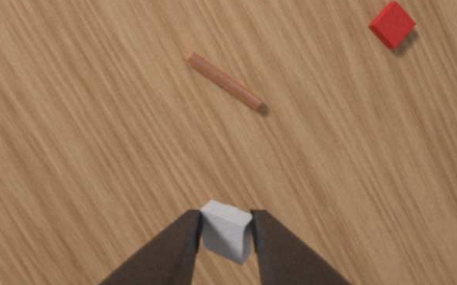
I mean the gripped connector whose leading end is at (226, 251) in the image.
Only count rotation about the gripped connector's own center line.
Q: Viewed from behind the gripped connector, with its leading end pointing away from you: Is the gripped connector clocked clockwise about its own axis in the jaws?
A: yes
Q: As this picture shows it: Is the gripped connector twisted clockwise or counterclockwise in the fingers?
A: clockwise
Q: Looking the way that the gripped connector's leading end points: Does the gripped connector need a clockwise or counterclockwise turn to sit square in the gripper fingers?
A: counterclockwise
